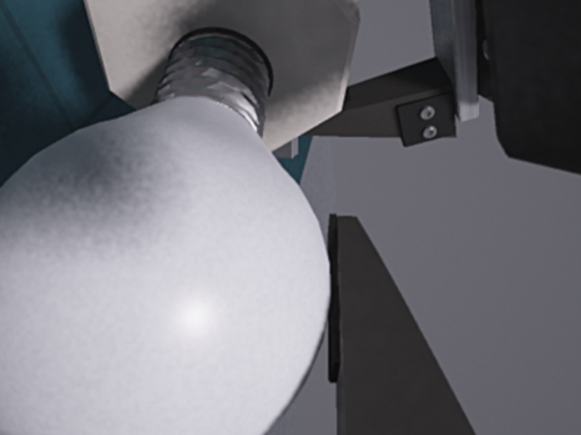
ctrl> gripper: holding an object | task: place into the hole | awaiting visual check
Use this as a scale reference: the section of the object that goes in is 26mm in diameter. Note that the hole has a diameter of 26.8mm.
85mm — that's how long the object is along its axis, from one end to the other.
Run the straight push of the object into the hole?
Yes. It's lined up and straight, so guide it straight in.
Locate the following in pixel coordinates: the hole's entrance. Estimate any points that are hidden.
(220, 75)
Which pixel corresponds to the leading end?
(219, 76)
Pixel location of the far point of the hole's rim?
(209, 114)
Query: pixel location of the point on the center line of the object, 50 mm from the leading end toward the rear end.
(173, 241)
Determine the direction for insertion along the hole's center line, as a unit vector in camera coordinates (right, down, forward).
[0.06, -0.72, 0.69]
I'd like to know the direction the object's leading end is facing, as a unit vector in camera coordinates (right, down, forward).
[0.06, -0.72, 0.69]
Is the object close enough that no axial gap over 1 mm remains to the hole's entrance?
Yes
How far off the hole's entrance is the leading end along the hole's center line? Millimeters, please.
0.1 mm
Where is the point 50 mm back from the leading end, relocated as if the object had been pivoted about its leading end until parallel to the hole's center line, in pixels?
(173, 241)
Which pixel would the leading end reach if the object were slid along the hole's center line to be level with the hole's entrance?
(220, 75)
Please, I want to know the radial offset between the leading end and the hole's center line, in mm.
0.2 mm
